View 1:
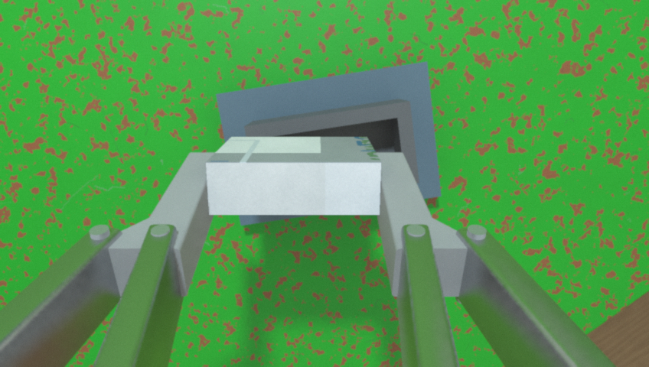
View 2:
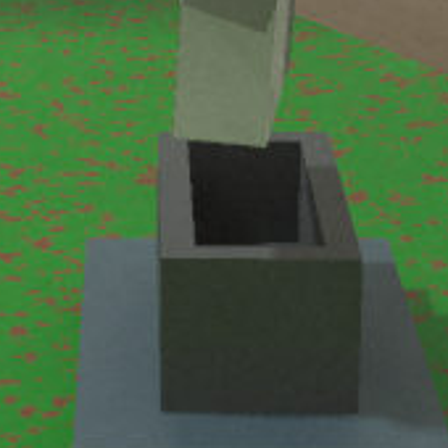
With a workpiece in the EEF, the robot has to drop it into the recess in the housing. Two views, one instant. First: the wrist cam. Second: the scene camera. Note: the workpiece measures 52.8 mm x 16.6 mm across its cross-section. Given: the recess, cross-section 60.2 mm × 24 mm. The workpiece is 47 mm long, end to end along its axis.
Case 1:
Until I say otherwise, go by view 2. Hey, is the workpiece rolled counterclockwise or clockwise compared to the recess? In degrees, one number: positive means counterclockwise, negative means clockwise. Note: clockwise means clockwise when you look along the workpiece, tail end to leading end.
-9
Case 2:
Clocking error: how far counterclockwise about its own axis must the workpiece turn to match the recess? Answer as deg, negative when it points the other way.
+9
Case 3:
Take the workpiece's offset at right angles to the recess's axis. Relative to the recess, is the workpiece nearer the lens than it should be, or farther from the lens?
Nearer
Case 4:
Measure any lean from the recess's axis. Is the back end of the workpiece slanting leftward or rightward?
It slants rightward.
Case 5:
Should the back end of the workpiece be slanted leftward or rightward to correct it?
It should be slanted leftward.
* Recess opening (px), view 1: (332, 155)
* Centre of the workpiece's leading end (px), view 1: (299, 157)
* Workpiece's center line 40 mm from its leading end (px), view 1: (294, 183)
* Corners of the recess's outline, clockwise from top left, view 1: (260, 138), (397, 117), (403, 171), (269, 191)
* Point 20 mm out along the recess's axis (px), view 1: (334, 162)
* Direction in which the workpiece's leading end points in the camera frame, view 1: [0.00, -0.25, 0.97]
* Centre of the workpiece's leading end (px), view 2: (234, 98)
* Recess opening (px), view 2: (251, 190)
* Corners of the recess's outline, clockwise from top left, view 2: (187, 141), (300, 141), (325, 246), (194, 246)
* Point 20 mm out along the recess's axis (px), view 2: (253, 92)
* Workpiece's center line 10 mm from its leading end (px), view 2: (238, 47)
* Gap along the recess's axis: 23.0 mm
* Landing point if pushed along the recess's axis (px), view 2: (232, 213)
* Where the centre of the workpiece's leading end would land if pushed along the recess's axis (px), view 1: (301, 149)
